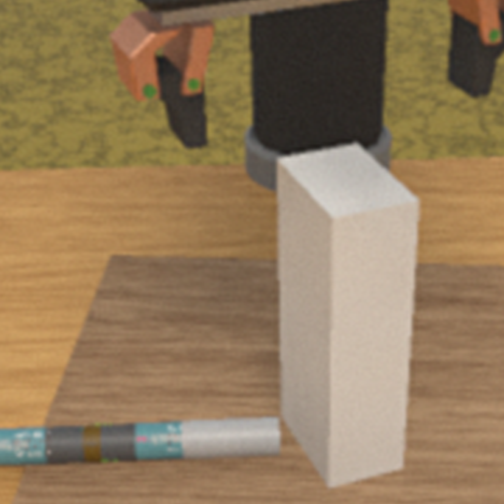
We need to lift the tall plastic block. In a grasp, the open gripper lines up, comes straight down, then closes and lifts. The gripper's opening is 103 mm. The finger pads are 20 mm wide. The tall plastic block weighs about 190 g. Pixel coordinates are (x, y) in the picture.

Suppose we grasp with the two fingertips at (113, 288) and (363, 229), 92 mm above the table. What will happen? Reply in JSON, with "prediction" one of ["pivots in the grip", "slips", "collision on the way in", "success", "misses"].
{"prediction": "collision on the way in"}
